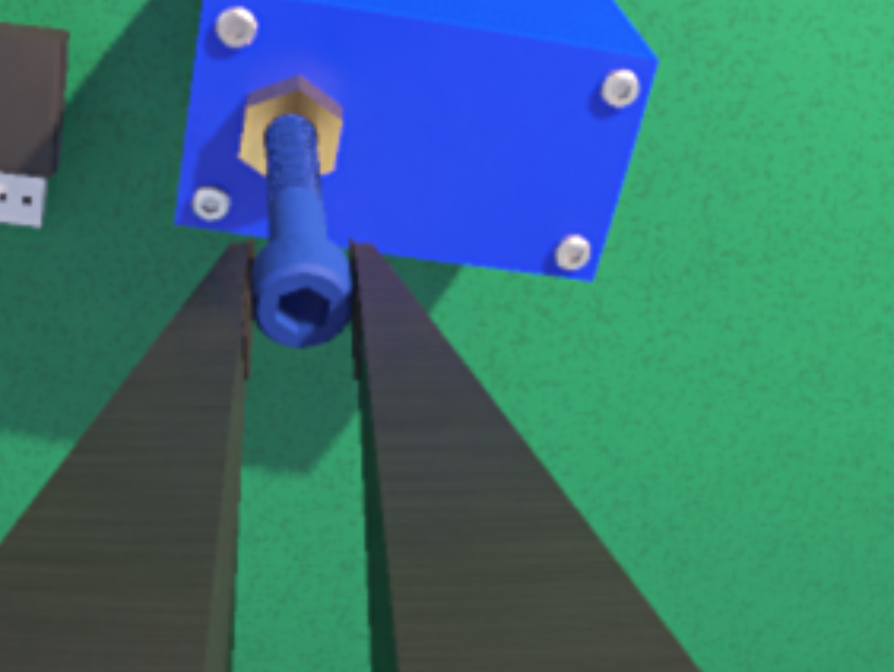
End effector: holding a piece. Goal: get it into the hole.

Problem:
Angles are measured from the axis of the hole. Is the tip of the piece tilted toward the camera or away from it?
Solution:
toward

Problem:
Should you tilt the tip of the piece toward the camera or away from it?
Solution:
away

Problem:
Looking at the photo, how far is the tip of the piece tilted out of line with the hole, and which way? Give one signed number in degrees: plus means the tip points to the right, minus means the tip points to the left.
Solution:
-2.4°
